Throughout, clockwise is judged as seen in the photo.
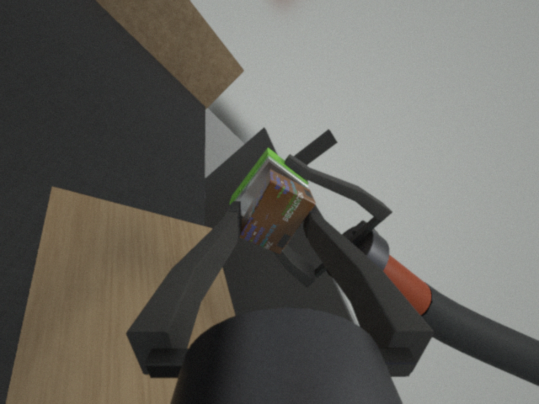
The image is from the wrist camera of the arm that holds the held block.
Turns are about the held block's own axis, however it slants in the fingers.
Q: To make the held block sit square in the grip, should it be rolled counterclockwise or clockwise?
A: counterclockwise
